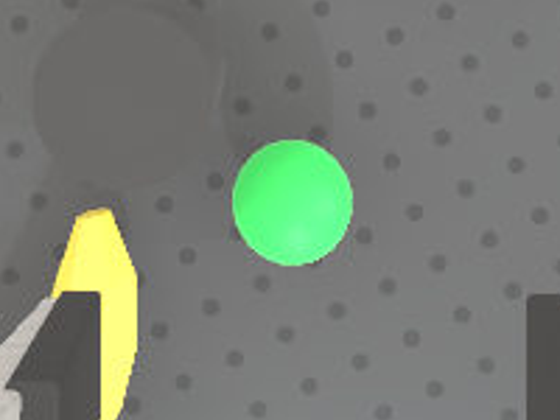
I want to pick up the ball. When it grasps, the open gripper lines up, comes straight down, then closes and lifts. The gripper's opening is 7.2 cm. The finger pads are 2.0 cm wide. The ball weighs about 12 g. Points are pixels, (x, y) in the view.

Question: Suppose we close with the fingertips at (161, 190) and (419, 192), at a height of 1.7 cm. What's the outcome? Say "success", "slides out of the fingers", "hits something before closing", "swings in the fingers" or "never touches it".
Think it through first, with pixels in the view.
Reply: Way in: clear.
The fingers overlap it by 1.6 cm from their tips.
Width at the pads: 3.2 cm
Once gripped, the pads press on it head-on.
Weight: about 12 g
Center of mass: (292, 201), 0.3 cm horizontally from the middle of where it's gripped
The pads can hold that.
Answer: success
